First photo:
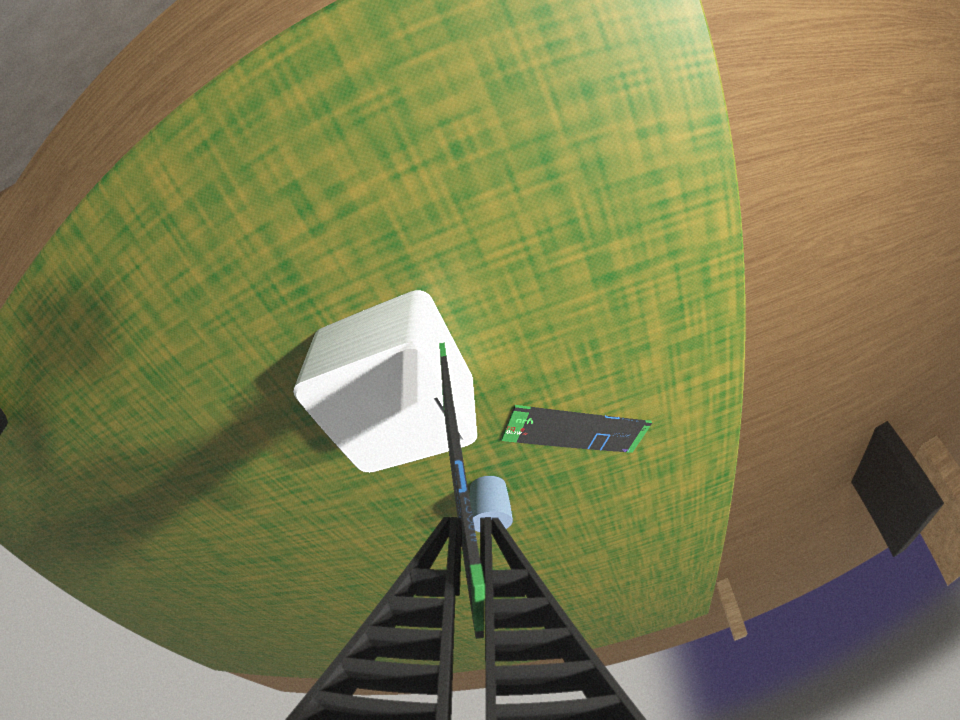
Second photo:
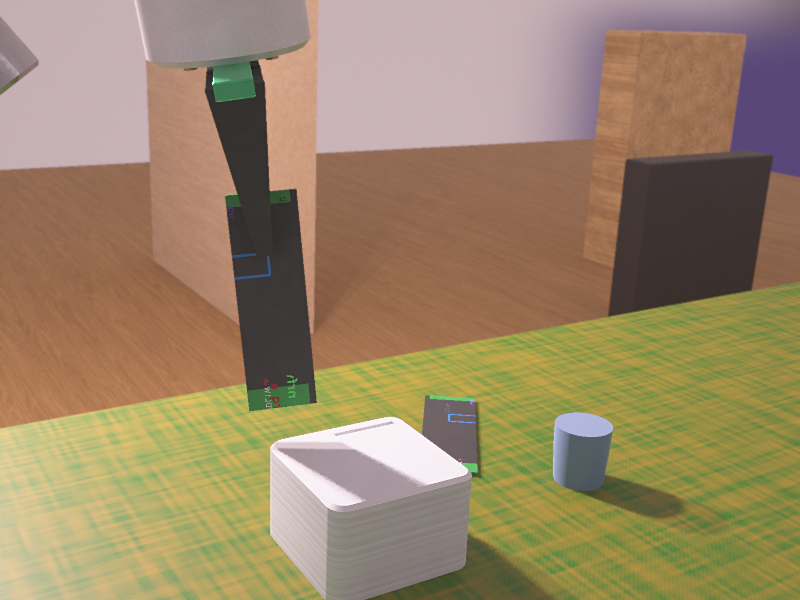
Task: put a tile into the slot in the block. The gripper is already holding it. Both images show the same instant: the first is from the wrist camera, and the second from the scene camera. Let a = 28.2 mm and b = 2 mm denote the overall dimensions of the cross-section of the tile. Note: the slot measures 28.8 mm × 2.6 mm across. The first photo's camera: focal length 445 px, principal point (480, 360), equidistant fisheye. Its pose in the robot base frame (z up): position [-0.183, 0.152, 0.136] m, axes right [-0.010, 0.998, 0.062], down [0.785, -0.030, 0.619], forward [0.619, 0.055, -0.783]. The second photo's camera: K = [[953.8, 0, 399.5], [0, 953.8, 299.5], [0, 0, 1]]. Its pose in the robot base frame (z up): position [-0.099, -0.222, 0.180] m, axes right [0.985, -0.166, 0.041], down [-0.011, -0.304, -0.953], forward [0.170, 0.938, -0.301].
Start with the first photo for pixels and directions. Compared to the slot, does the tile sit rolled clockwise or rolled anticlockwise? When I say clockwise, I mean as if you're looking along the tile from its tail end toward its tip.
Clockwise
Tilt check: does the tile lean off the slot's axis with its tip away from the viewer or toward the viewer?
Away
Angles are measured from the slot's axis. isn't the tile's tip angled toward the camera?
no
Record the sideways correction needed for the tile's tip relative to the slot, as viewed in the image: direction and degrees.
Right, 4°
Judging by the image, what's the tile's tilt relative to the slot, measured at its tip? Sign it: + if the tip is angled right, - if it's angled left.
-4°
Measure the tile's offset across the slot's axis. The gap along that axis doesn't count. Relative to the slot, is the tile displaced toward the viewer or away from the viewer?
Toward the viewer
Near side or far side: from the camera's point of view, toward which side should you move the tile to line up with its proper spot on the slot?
Far side
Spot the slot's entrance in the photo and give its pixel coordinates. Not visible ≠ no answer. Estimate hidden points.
(448, 420)
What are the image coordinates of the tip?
(443, 376)
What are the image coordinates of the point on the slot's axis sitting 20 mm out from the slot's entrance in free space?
(448, 456)
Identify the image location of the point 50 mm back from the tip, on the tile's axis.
(458, 480)
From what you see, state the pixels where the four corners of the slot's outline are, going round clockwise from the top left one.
(431, 398), (437, 397), (463, 439), (458, 441)
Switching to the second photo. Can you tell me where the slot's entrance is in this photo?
(364, 428)
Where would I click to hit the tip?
(283, 406)
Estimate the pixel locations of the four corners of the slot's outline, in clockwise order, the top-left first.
(333, 433), (392, 421), (395, 423), (336, 436)
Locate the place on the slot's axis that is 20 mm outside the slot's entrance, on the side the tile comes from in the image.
(366, 385)
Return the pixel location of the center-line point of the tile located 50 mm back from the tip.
(271, 290)
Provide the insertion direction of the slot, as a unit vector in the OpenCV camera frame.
[-0.04, 0.95, 0.30]
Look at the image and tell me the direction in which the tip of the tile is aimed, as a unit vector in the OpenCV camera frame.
[0.07, 0.97, 0.24]
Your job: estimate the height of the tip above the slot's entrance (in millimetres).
11.6 mm
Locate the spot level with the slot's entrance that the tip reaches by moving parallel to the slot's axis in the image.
(283, 431)
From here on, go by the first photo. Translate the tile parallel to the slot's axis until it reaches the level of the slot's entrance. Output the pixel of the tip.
(443, 356)
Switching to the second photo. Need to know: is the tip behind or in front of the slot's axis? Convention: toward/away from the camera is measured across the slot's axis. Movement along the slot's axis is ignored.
In front
